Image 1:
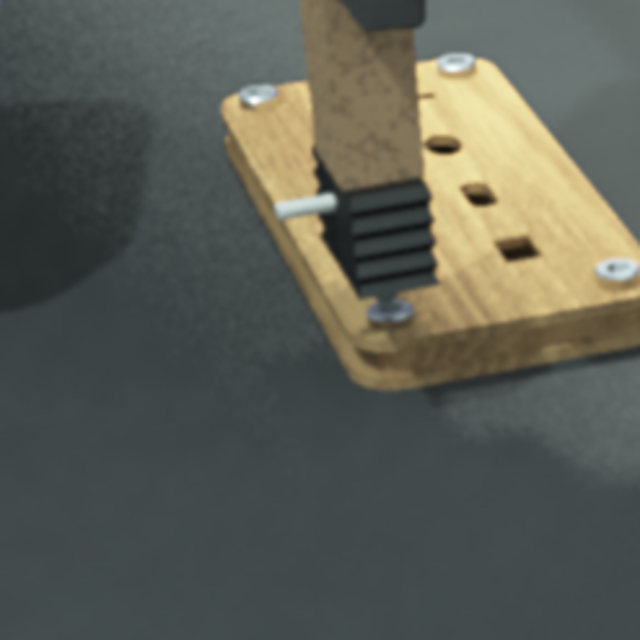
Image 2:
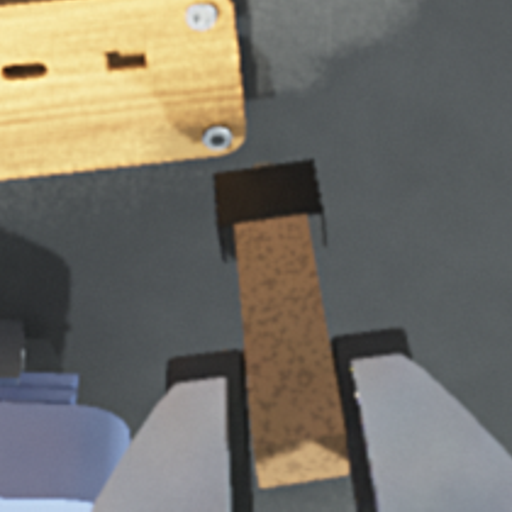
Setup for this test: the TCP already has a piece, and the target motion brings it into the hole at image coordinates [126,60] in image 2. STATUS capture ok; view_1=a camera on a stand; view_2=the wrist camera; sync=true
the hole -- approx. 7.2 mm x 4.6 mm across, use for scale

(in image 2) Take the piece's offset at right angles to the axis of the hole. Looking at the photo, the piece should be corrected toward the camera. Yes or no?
Yes
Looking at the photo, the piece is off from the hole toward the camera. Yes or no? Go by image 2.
No
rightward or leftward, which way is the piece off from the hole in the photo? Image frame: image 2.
rightward
